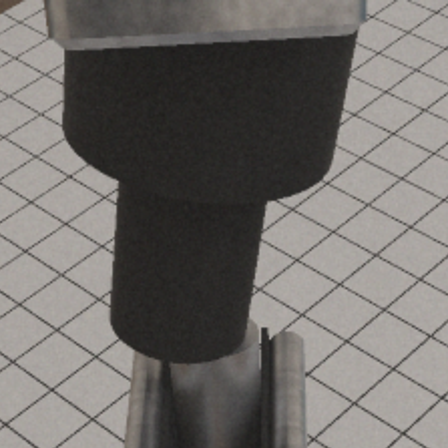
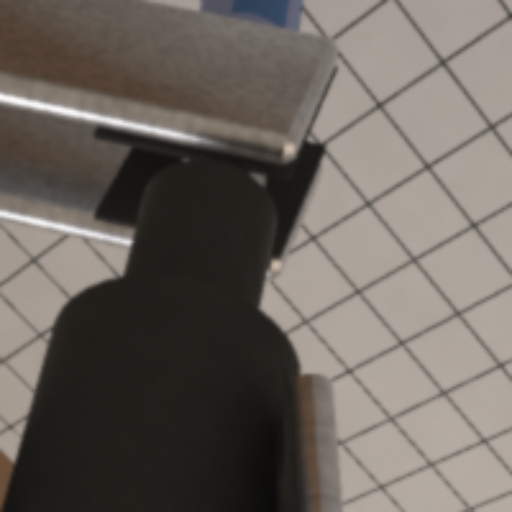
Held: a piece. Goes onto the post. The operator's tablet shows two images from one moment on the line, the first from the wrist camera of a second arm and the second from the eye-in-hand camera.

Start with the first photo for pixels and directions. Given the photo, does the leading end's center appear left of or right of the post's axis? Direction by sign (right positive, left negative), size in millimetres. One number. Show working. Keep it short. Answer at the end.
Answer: Leading end at (178, 324), post at (213, 333)
Gap along the axis ≈ 1.4 mm
Pushed straight on, it lands at (179, 336)
Its miss has a component of 34.0 px left
Scale that way ≈ 9.36 px/mm
Offset = 34.0 / 9.36 = 3.6 mm
Answer: -3.6
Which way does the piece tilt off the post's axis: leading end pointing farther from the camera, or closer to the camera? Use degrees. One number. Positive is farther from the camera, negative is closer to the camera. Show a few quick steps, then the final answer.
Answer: If it were straight, the piece would be seen about 60° from end-on
It's seen about 56° from end-on
Its tail end leans 60 - 56 = 4° closer to the camera, so its leading end points farther from the camera
Answer: 4
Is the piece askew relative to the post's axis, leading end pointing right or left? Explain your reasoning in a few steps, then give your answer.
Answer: Leading end at (178, 324)
20 mm back along its center line: (198, 147)
If it were straight, that would be at (160, 140)
The difference has a component of 36.6 px right
At about 10.58 px/mm, that's 36.6 / 10.58 = 3.5 mm
Its tail end leans asin(3.5 / 20) = 10° that way, so its leading end points left
Answer: left
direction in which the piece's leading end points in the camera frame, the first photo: [-0.14, 0.71, 0.69]
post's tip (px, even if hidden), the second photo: (213, 231)
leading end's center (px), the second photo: (210, 210)
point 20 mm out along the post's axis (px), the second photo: (193, 349)
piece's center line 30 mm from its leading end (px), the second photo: (159, 434)
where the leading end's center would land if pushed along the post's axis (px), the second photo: (211, 202)
